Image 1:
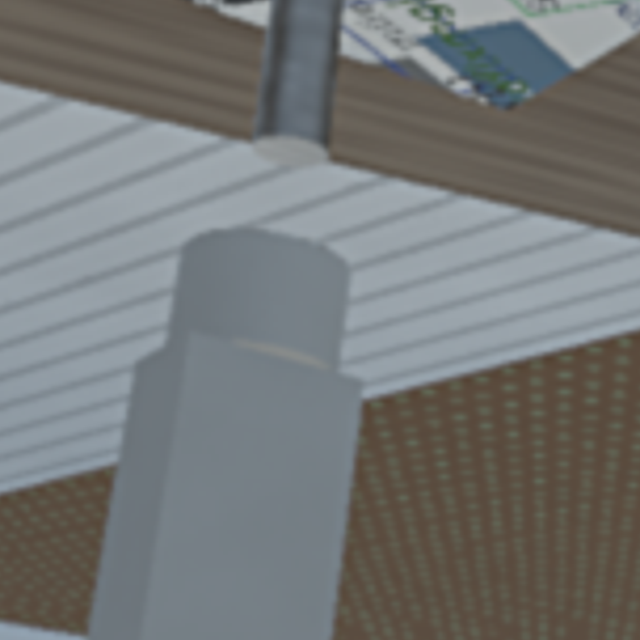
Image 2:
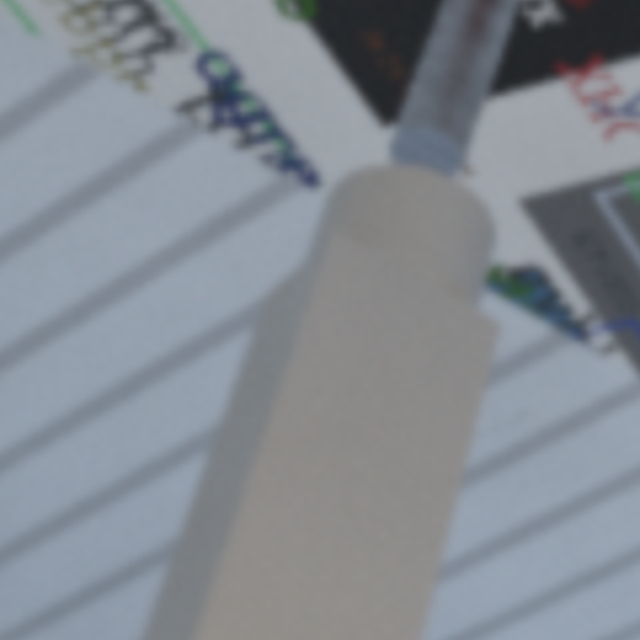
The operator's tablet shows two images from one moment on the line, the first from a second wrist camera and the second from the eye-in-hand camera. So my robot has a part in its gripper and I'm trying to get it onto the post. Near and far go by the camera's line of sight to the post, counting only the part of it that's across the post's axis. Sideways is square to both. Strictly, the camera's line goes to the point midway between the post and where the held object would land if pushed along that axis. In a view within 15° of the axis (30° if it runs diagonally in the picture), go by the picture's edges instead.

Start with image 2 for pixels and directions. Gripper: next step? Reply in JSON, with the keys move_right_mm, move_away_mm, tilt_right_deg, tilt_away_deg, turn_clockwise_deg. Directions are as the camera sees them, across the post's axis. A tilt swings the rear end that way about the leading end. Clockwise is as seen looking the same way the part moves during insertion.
{"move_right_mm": -0.6, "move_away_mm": 1.1, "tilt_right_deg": -2, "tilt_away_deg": -1, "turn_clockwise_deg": 0}
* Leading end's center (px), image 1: [267, 259]
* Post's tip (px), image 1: [290, 152]
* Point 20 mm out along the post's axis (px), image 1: [258, 424]
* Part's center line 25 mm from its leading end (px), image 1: [214, 613]
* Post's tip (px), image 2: [426, 155]
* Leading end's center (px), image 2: [411, 222]
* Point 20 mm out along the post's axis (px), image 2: [353, 360]
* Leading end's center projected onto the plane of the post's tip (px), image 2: [438, 146]
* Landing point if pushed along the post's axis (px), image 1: [279, 156]
